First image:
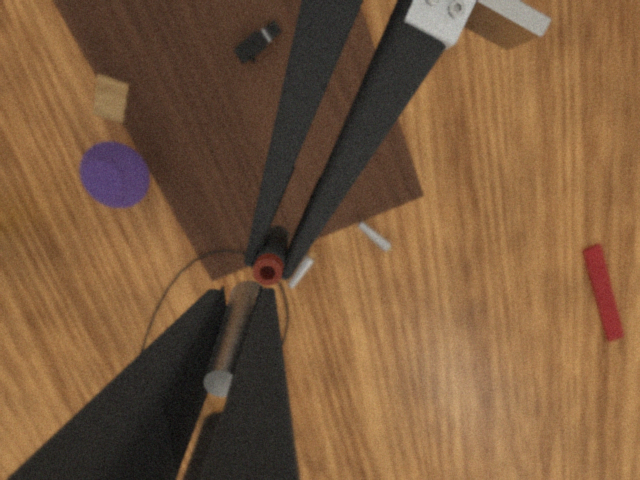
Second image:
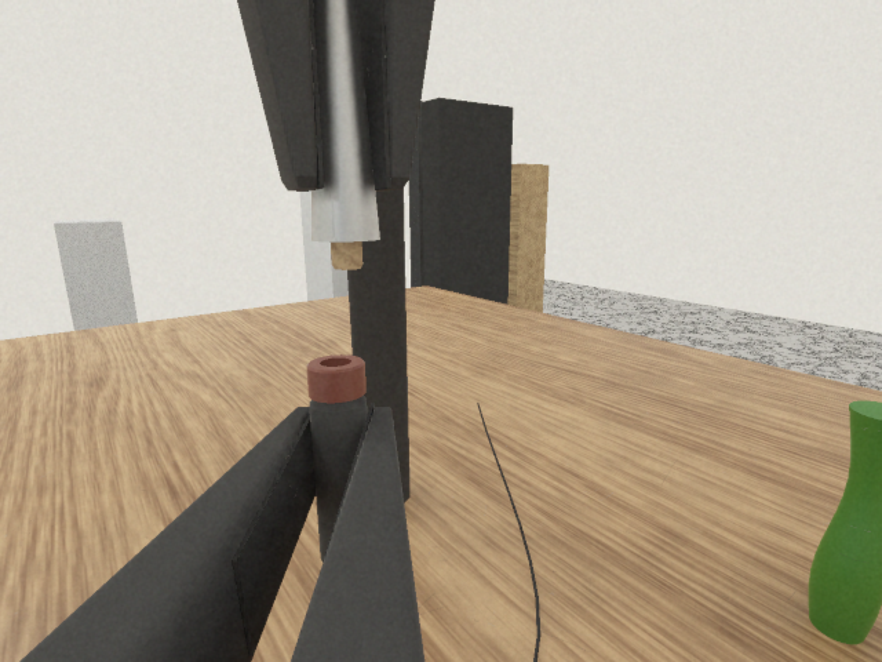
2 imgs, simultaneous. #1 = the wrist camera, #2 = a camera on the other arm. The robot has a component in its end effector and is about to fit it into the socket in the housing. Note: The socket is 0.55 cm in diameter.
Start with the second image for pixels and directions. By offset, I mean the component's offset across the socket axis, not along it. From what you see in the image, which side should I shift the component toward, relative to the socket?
The left

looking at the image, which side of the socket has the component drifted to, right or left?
right

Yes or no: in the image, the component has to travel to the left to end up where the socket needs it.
Yes

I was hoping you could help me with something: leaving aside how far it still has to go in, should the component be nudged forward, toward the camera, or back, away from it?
back

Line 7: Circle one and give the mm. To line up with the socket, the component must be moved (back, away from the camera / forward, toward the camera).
Back, away from the camera, 1.5 mm
